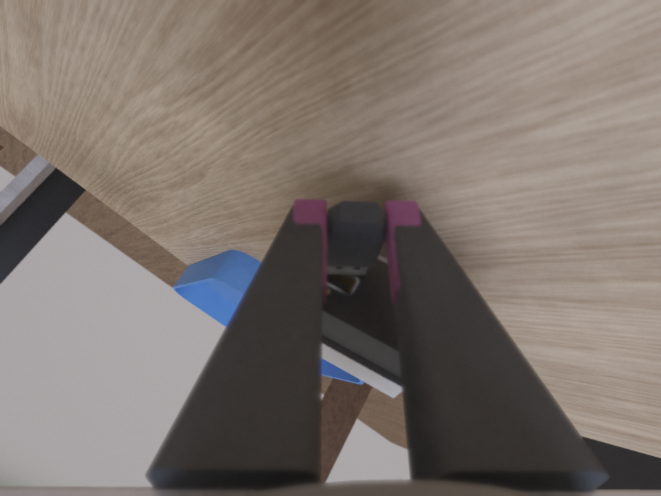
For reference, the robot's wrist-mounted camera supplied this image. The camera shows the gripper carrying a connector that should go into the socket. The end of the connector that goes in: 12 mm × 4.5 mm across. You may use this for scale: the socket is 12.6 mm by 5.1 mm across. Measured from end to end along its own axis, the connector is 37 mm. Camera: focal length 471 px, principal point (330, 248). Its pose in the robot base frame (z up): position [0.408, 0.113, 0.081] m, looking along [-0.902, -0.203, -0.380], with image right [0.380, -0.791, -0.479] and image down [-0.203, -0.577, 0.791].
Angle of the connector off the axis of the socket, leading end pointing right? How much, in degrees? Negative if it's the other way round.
-1
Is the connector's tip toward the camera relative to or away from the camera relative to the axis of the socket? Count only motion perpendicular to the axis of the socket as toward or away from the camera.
away
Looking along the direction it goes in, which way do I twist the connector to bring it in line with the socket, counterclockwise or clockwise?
Twist it 28° clockwise.
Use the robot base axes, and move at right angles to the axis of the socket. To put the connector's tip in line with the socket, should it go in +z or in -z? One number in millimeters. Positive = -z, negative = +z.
-4.0
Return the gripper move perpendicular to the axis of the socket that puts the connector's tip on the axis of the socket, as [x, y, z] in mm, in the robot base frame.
[-0.6, 1.5, 4.0]
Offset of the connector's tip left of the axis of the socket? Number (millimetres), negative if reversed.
-2.9
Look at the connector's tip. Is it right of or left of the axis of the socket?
right
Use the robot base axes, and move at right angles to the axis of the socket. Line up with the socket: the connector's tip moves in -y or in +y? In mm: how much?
+y, 1.5 mm
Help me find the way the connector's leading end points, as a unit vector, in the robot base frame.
[-0.93, -0.38, 0.00]
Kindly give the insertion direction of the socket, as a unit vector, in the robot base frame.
[-0.92, -0.40, 0.00]
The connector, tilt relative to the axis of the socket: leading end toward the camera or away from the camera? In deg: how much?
away, 1°
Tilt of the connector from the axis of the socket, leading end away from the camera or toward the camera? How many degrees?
away, 1°
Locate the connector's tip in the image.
(346, 268)
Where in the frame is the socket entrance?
(335, 277)
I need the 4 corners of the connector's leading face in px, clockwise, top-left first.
(327, 260), (365, 261), (365, 275), (327, 274)
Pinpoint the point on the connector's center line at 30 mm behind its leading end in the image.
(356, 225)
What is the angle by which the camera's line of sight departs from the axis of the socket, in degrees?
21°
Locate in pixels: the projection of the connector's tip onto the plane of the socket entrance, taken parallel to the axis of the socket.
(346, 269)
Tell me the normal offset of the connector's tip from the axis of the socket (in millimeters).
4.3 mm
